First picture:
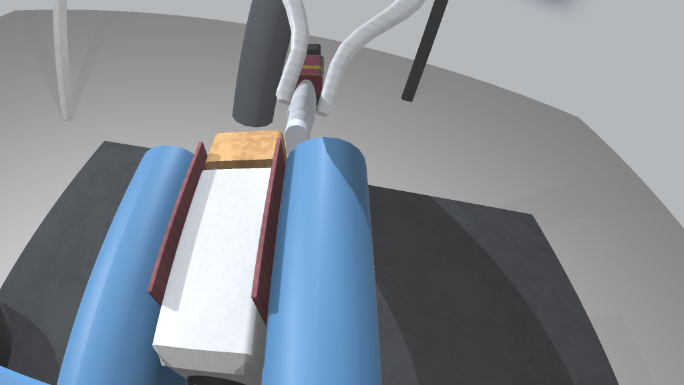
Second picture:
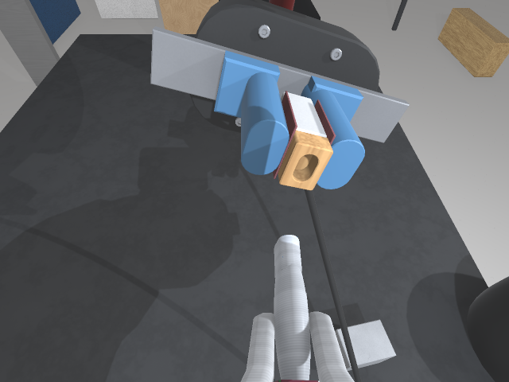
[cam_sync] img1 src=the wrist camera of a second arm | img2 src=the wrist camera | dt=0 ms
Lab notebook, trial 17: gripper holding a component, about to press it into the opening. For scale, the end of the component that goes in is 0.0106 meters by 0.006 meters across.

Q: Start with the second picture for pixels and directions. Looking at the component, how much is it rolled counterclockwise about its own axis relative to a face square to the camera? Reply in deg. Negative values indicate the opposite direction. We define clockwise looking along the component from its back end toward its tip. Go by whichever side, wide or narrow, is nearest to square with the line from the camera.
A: -18

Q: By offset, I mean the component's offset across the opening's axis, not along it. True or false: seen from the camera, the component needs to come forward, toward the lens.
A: True

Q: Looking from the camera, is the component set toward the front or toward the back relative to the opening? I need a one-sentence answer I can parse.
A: It is set toward the back.

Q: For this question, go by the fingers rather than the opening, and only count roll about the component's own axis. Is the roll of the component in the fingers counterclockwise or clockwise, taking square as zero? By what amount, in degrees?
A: Clockwise, 17 degrees

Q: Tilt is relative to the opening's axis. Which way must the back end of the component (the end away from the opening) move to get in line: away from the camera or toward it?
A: Toward it

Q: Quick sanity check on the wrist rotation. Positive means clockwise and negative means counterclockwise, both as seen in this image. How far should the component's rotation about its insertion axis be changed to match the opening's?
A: 5°
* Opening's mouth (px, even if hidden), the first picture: (256, 165)
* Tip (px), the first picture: (296, 142)
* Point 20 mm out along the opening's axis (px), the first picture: (270, 106)
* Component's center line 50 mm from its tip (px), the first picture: (309, 77)
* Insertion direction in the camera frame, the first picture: [0.01, 0.73, -0.68]
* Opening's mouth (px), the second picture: (305, 168)
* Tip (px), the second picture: (286, 243)
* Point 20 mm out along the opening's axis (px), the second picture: (317, 213)
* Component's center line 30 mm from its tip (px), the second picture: (293, 359)
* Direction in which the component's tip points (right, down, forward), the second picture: [0.01, -0.79, 0.61]
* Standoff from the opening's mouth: 21.7 mm
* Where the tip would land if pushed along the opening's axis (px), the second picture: (279, 194)
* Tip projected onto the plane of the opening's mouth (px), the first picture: (288, 207)

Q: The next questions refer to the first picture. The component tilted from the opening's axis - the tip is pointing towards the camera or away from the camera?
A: Towards
